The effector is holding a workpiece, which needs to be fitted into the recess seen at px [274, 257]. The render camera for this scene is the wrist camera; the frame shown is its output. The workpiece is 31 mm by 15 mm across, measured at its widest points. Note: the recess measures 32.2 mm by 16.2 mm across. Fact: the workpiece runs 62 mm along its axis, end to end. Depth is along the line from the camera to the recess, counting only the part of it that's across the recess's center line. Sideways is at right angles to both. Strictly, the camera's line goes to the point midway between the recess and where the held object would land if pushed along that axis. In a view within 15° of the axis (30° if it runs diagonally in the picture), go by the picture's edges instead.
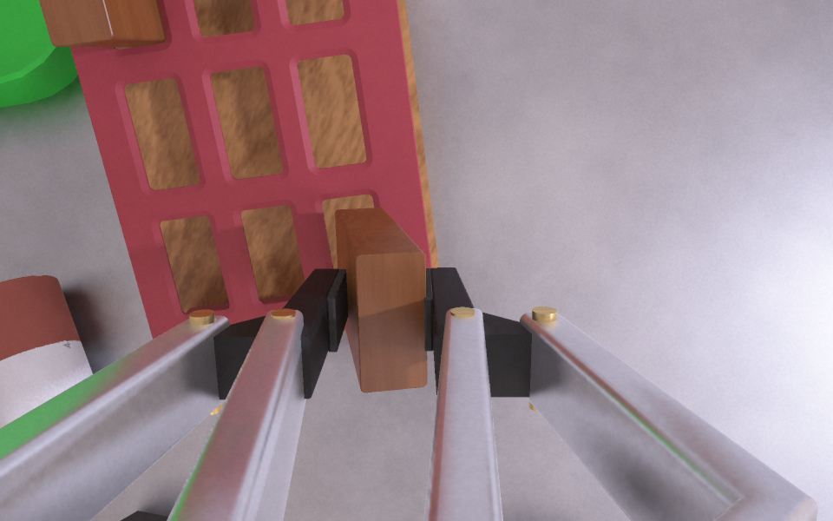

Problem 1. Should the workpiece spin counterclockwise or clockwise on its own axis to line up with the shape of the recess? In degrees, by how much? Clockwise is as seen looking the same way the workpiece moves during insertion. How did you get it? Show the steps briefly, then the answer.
Across its leading end, its midline runs from (337, 259) to (385, 256)
Matched to the recess, that would run from (337, 262) to (385, 254)
So it's rolled about 7° clockwise
Answer: Counterclockwise, 7°
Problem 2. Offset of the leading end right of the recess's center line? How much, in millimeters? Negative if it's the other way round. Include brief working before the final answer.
Leading end at (361, 258), recess at (274, 257)
Gap along the axis ≈ 9.1 mm
Pushed straight in, it lands at (363, 249)
Its miss has a component of 79.7 px right
Scale that way ≈ 3.16 px/mm
Offset = 79.7 / 3.16 = 25.2 mm
Answer: +25.2
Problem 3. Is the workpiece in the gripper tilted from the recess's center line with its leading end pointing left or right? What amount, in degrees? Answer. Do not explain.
Left, 7°
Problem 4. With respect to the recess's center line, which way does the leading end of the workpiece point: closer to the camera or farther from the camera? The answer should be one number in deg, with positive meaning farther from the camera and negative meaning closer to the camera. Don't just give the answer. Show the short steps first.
Leading end at (361, 258)
50 mm back along its center line: (384, 307)
If it were straight, that would be at (348, 324)
The difference has a component of 28.3 px closer to the camera
At about 4.0 px/mm, that's 28.3 / 4.0 = 7.1 mm
Its back end leans asin(7.1 / 50) = 8° that way, so its leading end points farther from the camera
Answer: +8
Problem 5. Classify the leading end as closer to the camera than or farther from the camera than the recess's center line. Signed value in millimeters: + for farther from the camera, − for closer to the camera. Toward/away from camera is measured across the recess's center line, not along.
-13.7
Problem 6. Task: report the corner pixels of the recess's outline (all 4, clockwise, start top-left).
(238, 211), (289, 205), (308, 300), (259, 306)
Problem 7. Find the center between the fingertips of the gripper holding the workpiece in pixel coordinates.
(385, 291)
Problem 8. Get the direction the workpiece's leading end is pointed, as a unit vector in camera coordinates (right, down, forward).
[-0.19, -0.23, 0.95]
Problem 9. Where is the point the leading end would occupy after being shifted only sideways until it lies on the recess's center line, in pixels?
(268, 266)
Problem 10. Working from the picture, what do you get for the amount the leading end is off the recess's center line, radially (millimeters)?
28.7 mm
